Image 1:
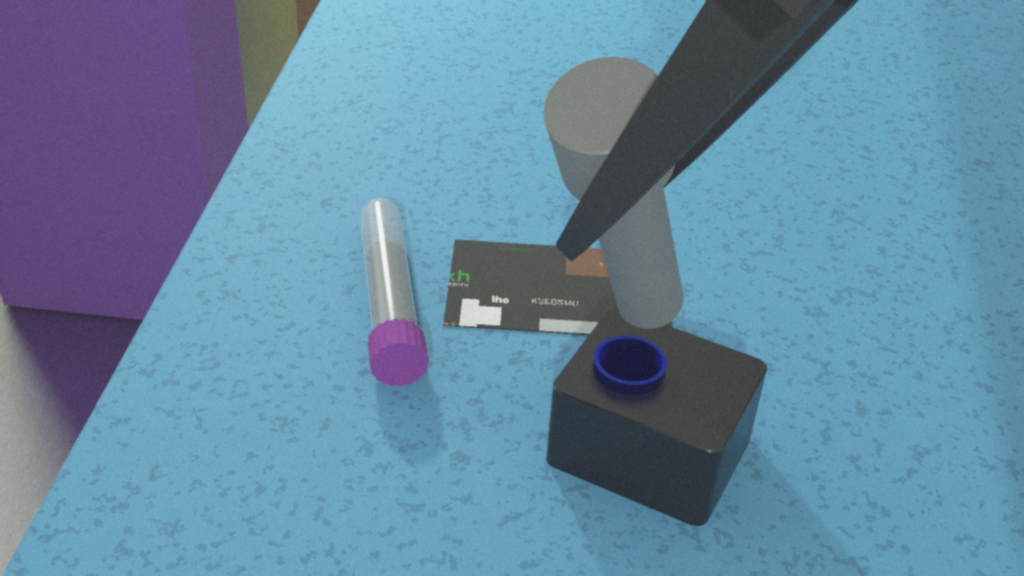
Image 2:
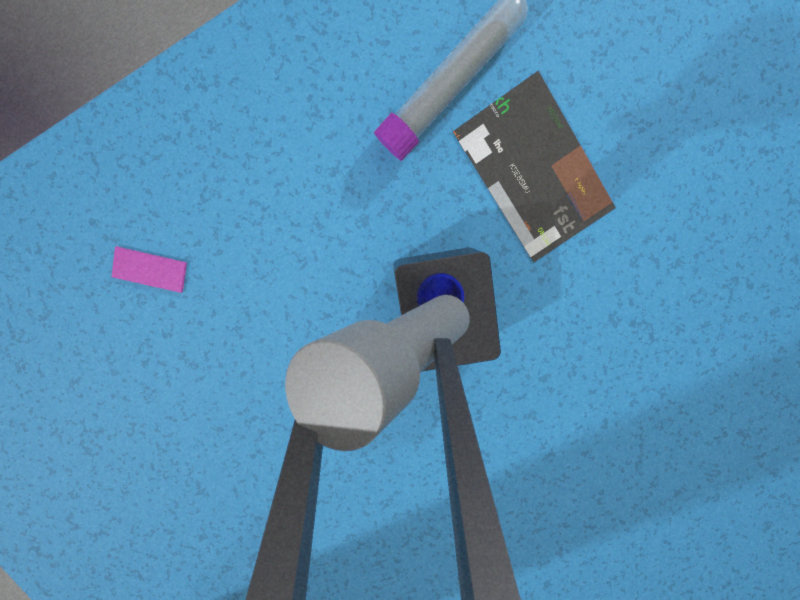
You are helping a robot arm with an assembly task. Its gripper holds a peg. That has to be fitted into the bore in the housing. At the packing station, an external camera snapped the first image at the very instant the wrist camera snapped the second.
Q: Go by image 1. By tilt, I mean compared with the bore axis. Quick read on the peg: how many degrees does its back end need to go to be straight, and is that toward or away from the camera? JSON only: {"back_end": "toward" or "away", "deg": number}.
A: {"back_end": "away", "deg": 23}

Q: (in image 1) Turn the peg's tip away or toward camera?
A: toward

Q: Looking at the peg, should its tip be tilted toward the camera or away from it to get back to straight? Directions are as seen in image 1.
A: toward

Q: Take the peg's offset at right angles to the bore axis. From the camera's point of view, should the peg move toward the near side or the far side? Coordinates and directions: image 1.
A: Toward the far side.

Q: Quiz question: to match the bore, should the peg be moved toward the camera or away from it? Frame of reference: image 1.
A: Away from it

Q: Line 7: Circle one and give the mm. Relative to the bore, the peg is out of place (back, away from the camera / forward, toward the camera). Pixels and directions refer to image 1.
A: Forward, toward the camera, 1.9 mm

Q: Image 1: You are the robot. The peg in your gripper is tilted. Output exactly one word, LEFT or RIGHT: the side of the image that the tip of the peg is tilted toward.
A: RIGHT

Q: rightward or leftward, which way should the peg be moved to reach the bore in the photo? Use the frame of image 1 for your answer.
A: leftward
